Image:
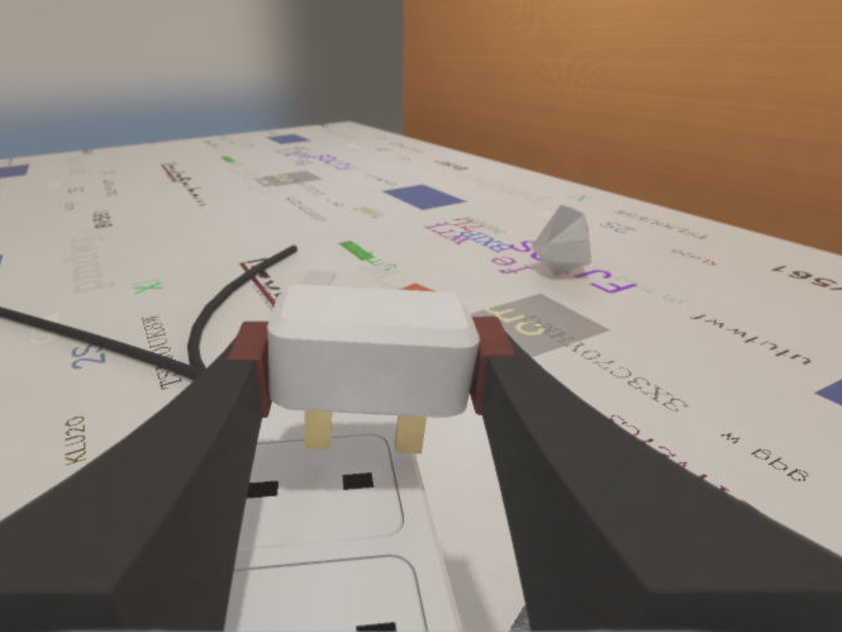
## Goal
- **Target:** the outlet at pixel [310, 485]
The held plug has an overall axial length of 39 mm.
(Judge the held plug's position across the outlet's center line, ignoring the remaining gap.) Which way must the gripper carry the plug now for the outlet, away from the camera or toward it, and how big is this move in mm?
Toward the camera, 8 mm.

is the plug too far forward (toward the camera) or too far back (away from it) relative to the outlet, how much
too far back, 8 mm

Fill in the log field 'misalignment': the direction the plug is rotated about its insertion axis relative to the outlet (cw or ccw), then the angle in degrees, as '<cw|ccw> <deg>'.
cw 6

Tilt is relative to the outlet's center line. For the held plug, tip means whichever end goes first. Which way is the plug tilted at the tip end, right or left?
Left

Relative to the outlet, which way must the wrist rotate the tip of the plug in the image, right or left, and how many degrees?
Right, 5 degrees

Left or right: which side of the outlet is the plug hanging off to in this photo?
right

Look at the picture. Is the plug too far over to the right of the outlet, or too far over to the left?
right

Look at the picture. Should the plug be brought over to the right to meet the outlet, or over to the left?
left
